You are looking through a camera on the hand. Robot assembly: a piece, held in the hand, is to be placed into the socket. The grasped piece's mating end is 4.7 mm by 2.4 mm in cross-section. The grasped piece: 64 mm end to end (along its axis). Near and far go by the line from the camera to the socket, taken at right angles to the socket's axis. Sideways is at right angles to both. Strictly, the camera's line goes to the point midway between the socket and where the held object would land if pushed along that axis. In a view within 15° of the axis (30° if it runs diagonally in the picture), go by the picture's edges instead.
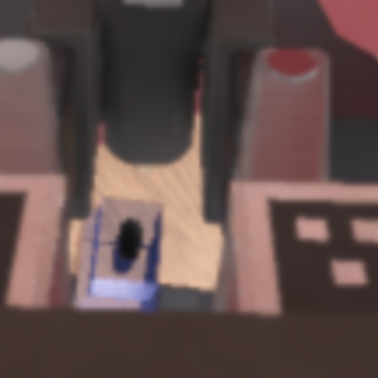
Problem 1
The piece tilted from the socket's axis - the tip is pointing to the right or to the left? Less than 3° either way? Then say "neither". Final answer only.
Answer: right

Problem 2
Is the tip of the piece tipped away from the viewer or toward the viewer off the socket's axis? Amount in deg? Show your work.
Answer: Tip at (147, 159)
30 mm back along its center line: (152, 23)
If it were straight, that would be at (184, 68)
The difference has a component of 29.7 px away from the viewer
At about 8.54 px/mm, that's 29.7 / 8.54 = 3.5 mm
Its back end leans asin(3.5 / 30) = 7° that way, so its tip points toward the viewer
Answer: 7° toward

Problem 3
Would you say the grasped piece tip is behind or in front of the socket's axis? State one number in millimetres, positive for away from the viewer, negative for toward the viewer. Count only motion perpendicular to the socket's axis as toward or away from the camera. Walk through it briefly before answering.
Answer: Tip at (147, 159), socket at (130, 239)
Gap along the axis ≈ 16.9 mm
Pushed straight in, it lands at (131, 197)
Its miss has a component of 38.1 px away from the viewer
Scale that way ≈ 7.31 px/mm
Offset = 38.1 / 7.31 = 5.2 mm
Answer: 5.2

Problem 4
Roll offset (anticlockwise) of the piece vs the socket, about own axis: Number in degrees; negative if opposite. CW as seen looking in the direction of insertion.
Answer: 2

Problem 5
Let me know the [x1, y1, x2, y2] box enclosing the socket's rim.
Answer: [118, 219, 141, 259]

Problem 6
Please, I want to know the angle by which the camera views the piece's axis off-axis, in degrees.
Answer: 28

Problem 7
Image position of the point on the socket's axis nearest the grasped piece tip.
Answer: (146, 203)

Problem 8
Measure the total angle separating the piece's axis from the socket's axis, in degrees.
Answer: 12
